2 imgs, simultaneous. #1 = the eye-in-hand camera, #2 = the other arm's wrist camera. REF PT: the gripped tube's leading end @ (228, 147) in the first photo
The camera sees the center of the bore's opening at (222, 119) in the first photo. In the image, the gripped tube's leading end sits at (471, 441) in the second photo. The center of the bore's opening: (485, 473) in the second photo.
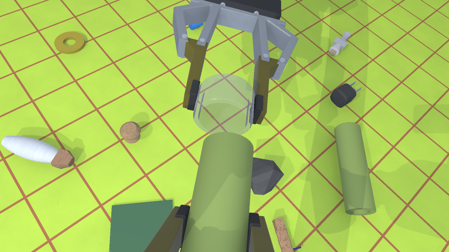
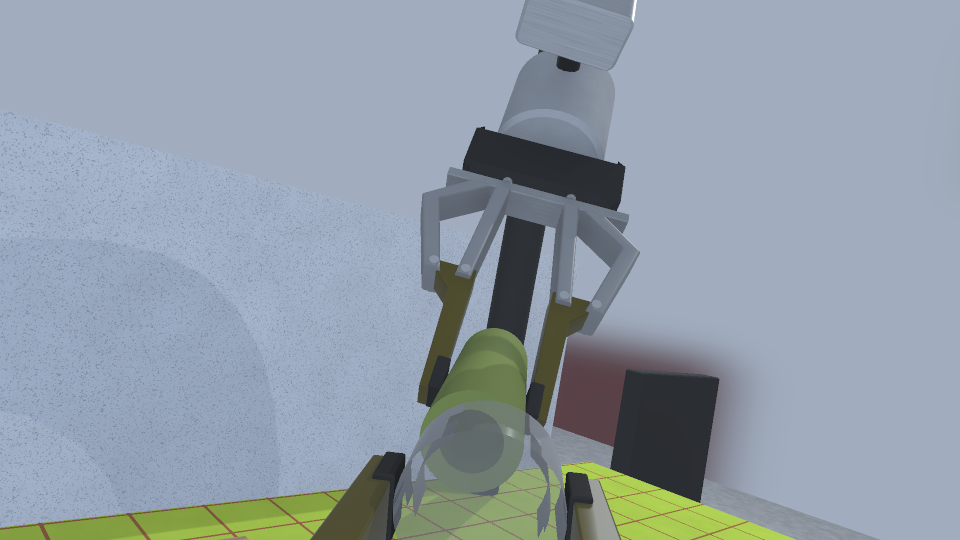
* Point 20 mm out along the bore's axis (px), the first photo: (219, 142)
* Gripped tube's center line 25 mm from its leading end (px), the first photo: (223, 180)
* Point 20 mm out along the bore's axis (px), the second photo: (490, 448)
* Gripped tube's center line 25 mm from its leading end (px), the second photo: (478, 417)
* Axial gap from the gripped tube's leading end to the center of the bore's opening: 23 mm
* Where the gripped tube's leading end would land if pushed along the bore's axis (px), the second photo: (464, 469)
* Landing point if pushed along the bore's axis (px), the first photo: (231, 121)

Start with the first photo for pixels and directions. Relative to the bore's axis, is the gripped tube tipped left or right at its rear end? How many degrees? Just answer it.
1° left

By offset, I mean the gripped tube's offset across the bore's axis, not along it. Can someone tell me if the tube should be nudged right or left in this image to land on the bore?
It should be nudged left.

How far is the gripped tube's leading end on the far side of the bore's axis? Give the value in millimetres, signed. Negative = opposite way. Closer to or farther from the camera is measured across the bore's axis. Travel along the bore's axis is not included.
0

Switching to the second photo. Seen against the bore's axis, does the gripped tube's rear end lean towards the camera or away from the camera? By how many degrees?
0°
